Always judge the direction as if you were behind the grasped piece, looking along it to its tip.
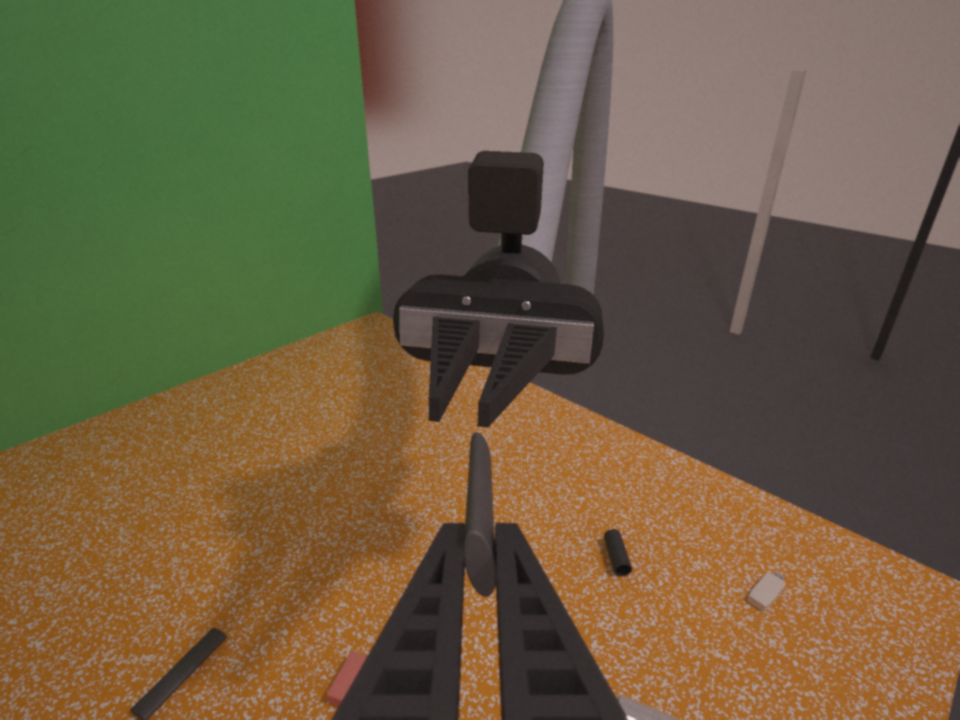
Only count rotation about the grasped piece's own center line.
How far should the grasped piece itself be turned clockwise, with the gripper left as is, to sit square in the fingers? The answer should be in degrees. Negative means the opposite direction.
11

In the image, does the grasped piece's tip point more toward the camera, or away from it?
Away
